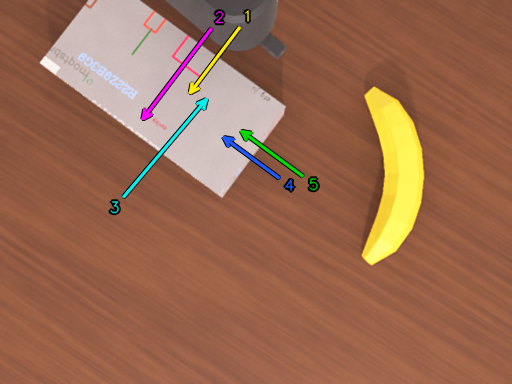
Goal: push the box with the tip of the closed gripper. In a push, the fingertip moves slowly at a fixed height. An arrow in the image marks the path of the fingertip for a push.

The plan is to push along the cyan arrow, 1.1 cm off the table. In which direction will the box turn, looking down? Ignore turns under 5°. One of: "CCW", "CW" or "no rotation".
CCW
